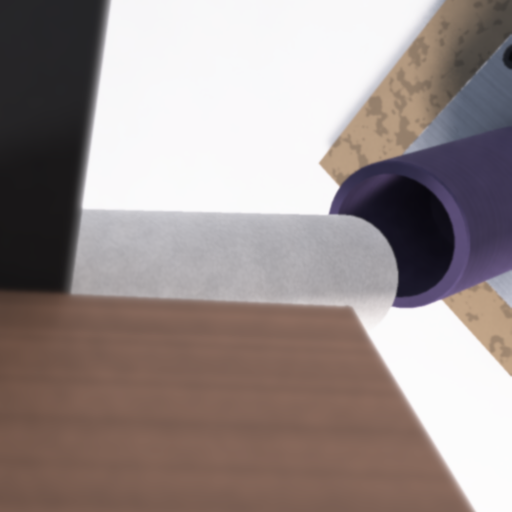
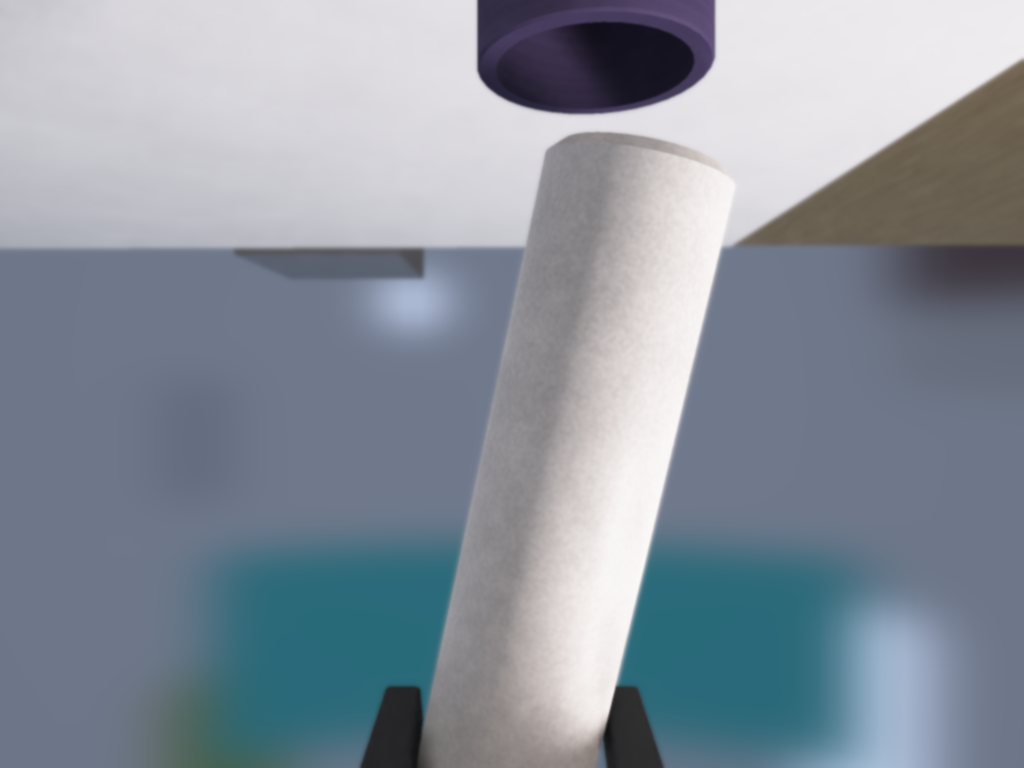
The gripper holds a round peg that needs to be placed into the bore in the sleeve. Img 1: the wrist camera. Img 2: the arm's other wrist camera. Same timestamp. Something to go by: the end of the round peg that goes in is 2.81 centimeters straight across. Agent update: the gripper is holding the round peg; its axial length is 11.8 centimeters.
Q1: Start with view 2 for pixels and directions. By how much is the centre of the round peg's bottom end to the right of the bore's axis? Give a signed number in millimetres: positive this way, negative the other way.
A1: 7.0

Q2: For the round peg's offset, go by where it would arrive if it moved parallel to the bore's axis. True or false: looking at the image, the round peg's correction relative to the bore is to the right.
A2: False

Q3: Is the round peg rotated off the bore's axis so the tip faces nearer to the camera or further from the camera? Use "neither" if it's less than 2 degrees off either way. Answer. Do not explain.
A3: nearer

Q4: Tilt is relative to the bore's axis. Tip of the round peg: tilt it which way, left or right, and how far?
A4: 13° to the left
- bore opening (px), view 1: (390, 236)
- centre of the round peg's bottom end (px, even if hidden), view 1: (344, 277)
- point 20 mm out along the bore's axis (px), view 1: (331, 257)
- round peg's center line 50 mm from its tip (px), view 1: (173, 283)
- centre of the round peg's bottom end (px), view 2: (641, 158)
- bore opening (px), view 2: (593, 71)
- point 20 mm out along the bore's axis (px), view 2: (593, 205)
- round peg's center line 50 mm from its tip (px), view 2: (567, 483)
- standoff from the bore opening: 13.3 mm
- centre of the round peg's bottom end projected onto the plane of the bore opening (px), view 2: (641, 68)
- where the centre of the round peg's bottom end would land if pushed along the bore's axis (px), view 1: (382, 262)

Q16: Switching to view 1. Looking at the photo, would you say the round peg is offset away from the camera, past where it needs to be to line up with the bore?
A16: Yes

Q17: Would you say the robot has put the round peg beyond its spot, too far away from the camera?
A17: Yes
